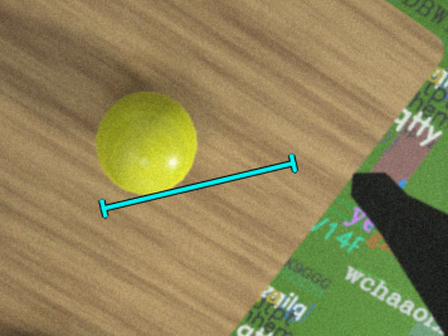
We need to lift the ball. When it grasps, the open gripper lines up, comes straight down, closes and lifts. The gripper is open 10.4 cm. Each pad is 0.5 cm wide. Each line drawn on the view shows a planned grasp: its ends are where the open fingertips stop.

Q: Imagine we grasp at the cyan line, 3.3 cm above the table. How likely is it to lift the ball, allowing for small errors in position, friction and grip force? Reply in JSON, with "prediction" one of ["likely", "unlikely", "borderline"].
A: {"prediction": "unlikely"}
